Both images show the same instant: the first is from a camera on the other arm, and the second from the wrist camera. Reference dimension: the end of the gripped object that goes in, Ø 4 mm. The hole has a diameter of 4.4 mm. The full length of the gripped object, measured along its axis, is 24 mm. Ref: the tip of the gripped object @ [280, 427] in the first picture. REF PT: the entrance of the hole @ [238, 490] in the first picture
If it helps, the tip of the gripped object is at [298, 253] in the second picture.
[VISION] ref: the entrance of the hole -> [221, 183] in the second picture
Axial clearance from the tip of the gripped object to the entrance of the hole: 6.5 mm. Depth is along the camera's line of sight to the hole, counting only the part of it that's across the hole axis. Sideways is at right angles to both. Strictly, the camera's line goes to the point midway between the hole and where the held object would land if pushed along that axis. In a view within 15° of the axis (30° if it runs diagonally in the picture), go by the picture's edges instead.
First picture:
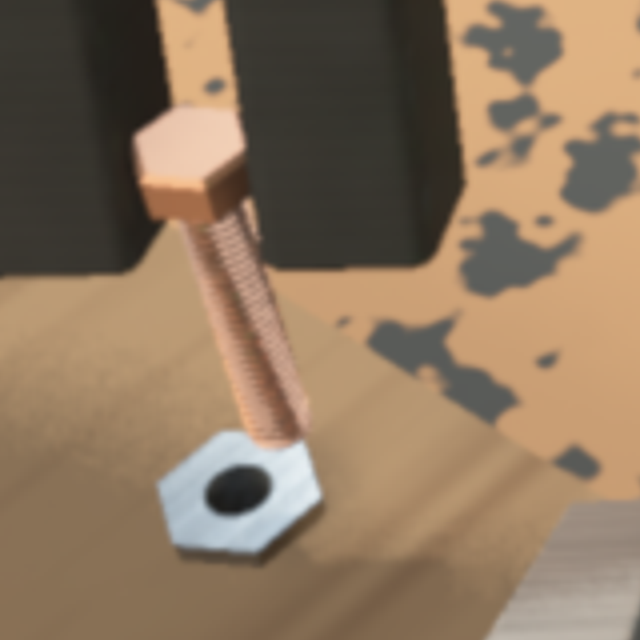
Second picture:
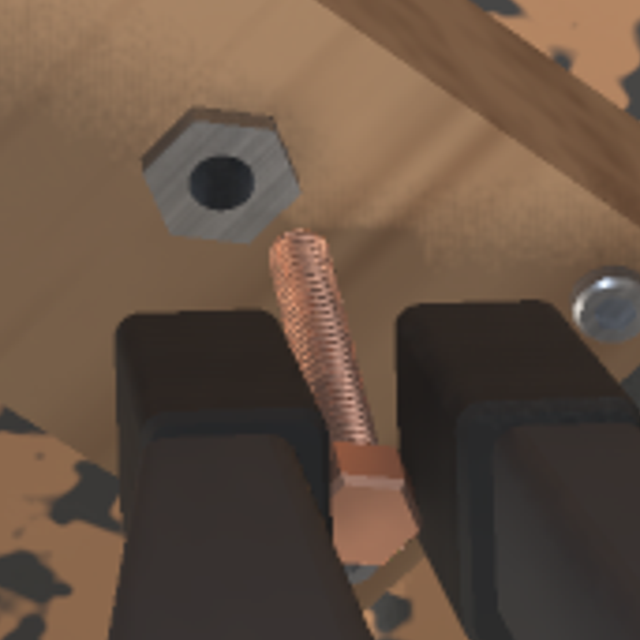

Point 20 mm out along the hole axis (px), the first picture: [150, 268]
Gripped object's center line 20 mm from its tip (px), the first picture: [206, 192]
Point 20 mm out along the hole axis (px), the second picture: [251, 388]
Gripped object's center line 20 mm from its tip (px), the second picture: [351, 475]
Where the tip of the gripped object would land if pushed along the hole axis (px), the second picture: [287, 191]
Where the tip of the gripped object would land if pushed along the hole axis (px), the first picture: [305, 495]
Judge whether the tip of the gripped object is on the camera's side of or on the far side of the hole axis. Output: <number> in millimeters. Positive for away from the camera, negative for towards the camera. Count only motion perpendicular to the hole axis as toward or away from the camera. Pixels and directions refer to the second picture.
1
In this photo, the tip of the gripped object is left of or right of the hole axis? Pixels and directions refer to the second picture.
Right
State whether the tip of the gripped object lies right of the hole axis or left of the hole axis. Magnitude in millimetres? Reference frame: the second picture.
Right, 4 mm
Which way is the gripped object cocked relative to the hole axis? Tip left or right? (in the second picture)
Left
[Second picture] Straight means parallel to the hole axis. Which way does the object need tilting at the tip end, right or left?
Right
